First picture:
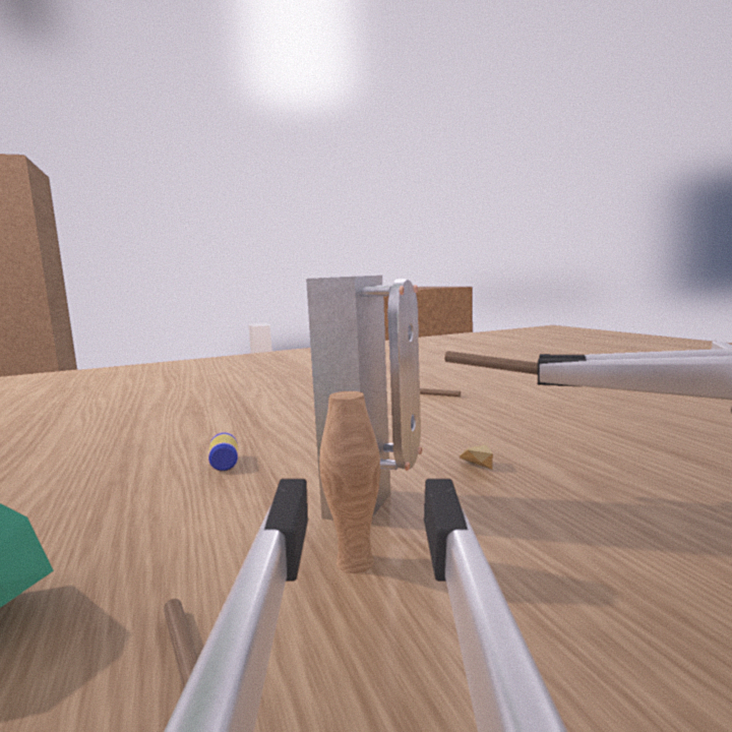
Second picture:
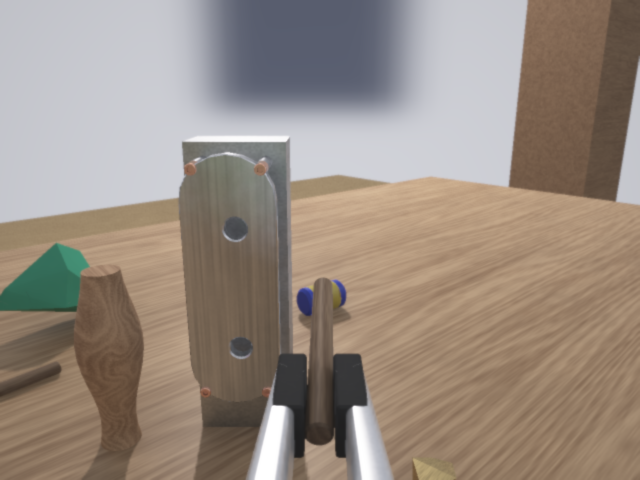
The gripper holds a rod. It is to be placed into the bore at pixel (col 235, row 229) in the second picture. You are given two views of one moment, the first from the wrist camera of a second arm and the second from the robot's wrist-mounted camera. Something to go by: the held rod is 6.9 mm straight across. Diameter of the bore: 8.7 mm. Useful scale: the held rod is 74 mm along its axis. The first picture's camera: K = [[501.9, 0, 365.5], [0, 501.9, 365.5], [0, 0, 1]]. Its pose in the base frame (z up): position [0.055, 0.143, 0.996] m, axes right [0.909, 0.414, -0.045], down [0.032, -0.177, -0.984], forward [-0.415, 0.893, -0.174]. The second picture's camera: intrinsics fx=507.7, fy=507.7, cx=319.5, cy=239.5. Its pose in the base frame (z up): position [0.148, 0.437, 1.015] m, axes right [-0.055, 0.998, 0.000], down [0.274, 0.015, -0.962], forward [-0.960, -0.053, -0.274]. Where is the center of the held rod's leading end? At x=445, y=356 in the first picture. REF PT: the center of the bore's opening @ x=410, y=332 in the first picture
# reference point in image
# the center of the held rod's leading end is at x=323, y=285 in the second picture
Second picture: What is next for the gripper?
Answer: Swing the rod's rear end 7 deg towards the camera, pivoting on its tip. Move the rod 36.7 mm left and 8.9 mm towards the camera. Then push it straight in.
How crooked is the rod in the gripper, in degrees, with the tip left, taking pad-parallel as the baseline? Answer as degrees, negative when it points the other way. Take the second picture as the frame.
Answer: -1
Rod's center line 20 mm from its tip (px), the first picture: x=479, y=360
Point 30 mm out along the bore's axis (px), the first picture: x=467, y=332
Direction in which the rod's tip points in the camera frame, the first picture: [-0.92, -0.14, 0.36]
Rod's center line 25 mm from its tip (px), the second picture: x=322, y=321
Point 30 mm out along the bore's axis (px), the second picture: x=220, y=253
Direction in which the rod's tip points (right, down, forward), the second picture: [0.02, -0.38, 0.92]
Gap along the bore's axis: 11.3 mm
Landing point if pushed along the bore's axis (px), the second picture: x=322, y=274
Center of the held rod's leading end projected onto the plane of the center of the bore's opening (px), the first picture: x=427, y=355
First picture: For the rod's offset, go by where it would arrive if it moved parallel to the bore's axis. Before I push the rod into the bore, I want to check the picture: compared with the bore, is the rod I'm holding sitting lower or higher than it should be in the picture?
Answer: lower
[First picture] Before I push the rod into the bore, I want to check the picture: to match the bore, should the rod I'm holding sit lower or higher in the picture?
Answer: higher
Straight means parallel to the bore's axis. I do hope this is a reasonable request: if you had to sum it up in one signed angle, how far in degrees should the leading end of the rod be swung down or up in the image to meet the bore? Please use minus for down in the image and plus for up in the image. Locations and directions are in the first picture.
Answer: -7°
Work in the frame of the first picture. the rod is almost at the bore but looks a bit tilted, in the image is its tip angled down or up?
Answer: its tip is angled up.
